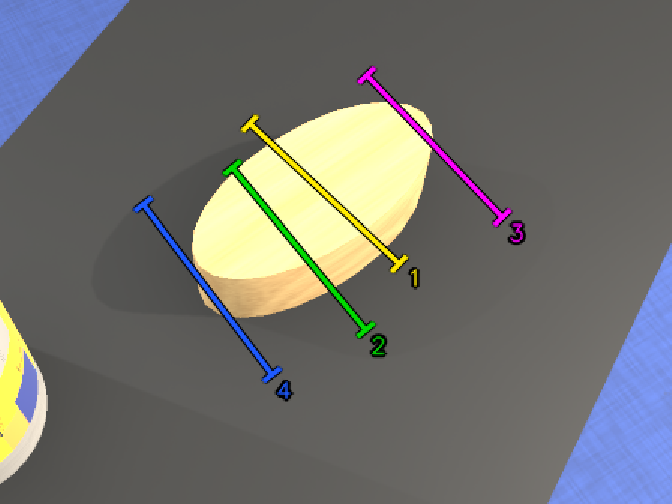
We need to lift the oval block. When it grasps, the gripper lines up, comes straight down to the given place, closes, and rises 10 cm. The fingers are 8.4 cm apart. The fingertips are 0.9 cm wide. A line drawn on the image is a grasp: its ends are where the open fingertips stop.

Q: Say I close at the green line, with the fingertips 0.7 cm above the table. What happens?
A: It's held firmly, and lifts cleanly.
